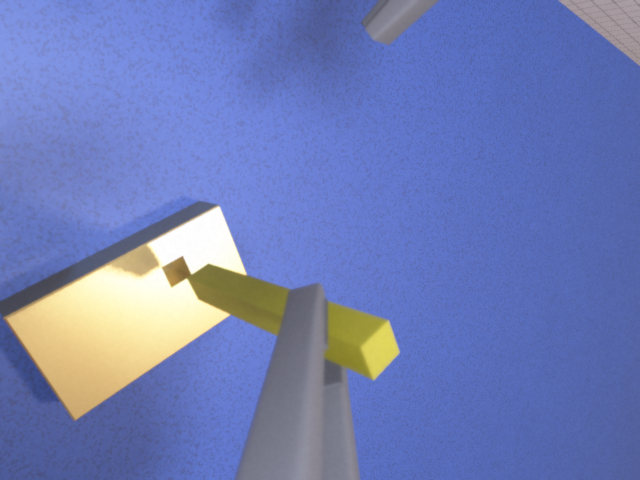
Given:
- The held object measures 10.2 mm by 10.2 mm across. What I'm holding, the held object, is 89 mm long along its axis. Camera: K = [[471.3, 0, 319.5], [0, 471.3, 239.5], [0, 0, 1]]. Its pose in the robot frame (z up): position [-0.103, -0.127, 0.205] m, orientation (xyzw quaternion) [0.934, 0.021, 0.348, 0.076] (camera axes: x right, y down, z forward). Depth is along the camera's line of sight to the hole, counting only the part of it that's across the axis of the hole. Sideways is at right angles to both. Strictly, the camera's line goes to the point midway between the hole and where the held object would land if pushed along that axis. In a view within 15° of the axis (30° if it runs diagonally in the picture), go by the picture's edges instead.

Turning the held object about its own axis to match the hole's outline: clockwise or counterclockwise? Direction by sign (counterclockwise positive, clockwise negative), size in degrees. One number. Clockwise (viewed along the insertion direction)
-3
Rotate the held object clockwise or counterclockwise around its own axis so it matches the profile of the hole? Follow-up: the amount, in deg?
clockwise, 3°
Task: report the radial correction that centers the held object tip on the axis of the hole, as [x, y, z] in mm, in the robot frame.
[1.6, -2.0, 0.0]
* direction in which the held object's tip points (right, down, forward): [-0.65, -0.11, 0.75]
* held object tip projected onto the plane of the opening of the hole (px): (173, 267)
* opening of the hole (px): (177, 271)
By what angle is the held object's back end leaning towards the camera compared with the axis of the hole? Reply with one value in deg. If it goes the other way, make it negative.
1
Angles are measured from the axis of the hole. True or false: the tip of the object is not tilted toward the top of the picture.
True
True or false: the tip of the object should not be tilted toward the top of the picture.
False
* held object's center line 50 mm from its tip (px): (281, 311)
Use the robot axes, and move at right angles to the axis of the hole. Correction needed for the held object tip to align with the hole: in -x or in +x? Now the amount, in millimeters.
+x, 1.6 mm
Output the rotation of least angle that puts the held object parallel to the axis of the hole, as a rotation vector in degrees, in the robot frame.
[2, 0, 0]
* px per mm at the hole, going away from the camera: 2.2
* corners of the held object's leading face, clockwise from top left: (185, 277), (208, 262), (219, 284), (198, 299)
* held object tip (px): (203, 281)
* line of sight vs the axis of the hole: 27°
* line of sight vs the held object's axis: 29°
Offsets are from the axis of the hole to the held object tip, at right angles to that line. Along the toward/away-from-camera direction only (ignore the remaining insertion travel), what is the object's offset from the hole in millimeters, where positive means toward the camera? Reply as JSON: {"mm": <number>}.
{"mm": 2.3}
